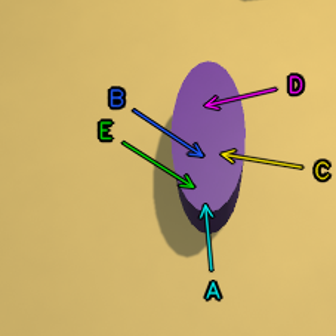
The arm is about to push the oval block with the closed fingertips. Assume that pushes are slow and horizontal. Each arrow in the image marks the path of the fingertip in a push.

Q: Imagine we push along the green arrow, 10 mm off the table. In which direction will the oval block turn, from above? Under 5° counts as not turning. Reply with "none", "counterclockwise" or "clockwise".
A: counterclockwise
